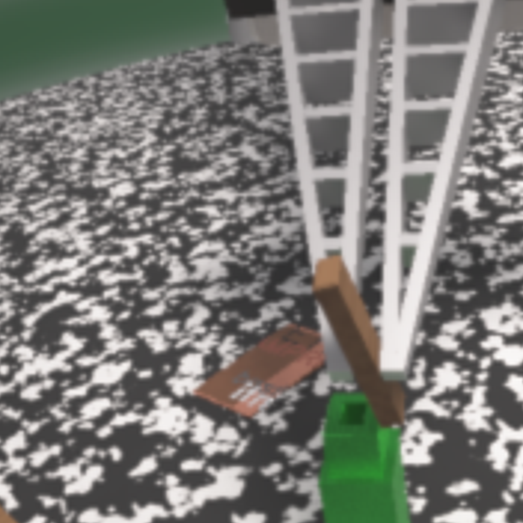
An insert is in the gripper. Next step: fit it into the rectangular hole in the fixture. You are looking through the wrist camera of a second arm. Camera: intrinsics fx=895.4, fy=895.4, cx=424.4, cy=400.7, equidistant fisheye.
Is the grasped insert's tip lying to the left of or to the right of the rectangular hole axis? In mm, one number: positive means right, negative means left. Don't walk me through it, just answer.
7.9
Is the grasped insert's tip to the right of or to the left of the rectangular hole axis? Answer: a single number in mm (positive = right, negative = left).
7.9
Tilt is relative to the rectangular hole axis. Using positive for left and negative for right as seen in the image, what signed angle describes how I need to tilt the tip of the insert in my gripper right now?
13°
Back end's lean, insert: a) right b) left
b
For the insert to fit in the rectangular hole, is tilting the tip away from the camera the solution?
No
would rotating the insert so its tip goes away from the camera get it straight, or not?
no
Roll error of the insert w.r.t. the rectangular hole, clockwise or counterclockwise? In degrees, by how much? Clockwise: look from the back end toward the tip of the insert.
Unclear from this view: somewhere between 20° clockwise and 12° counterclockwise. A closer look or another angle would help.
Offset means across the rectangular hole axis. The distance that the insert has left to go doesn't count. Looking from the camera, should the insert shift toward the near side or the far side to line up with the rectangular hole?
Far side
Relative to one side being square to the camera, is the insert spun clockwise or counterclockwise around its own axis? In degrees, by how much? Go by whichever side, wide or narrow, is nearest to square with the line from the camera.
Hard to tell from this view: probably between 38° clockwise and 7° clockwise. A closer look or another angle would help.
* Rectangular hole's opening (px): x=353, y=412
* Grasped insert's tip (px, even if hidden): x=394, y=413
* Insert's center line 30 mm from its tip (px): x=341, y=303
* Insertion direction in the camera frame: [0.07, 0.81, 0.58]
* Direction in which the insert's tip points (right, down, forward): [0.27, 0.62, 0.73]
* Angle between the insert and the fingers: 78°
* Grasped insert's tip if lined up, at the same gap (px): x=351, y=401
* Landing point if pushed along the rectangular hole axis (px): x=395, y=424
